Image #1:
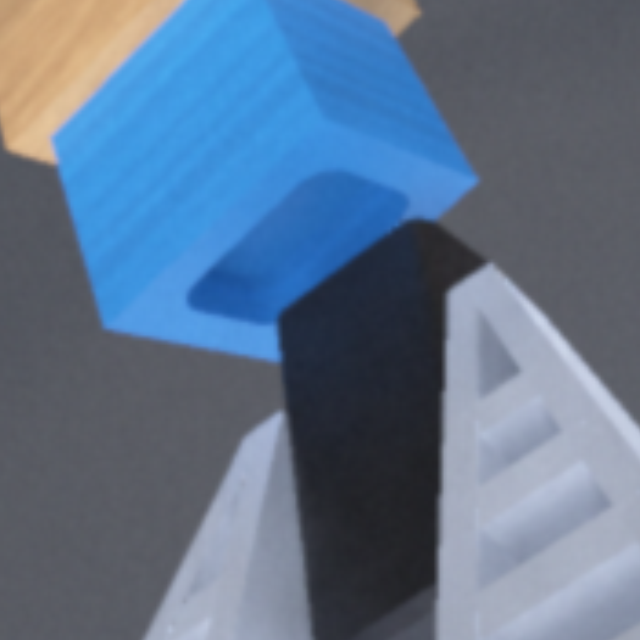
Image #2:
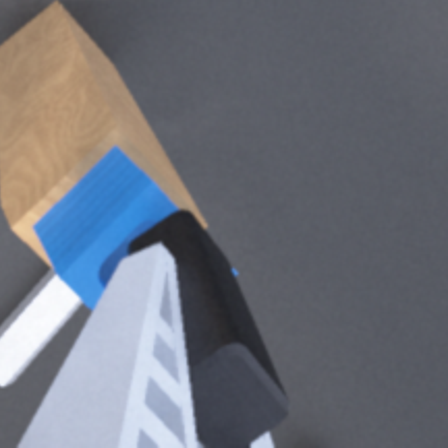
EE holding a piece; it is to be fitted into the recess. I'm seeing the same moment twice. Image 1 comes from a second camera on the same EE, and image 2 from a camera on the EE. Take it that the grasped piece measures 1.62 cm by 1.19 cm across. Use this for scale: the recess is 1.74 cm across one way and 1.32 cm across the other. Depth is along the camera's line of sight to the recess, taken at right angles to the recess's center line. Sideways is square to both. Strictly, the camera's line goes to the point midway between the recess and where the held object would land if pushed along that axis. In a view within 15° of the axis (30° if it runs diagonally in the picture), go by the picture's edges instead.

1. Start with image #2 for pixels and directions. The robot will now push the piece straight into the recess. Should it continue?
No. Tilt the piece's tail end 15° right and 5° towards the camera, pivoting on its leading end. Roll it 4° counterclockwise, as seen from its tail end. Move the piece 5 mm left and 3 mm away from the camera. Then guide it straight in.

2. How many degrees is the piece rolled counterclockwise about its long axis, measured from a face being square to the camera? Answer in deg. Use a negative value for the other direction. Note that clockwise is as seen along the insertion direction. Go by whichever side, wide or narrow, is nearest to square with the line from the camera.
16
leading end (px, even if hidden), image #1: (386, 291)
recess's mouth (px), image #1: (300, 251)
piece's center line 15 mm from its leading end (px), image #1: (421, 457)
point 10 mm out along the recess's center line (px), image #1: (346, 357)
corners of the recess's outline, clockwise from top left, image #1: (170, 306), (321, 161), (422, 199), (281, 330)
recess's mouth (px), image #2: (153, 275)
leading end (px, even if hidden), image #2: (178, 254)
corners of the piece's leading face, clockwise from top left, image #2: (127, 243), (182, 206), (226, 264), (174, 300)
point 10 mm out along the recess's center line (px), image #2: (177, 306)
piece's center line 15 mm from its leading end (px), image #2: (202, 326)
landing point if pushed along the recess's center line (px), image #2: (166, 241)
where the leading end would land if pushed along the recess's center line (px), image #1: (363, 242)

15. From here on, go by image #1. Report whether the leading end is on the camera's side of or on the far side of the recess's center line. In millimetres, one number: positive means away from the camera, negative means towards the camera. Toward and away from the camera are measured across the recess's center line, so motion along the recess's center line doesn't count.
3
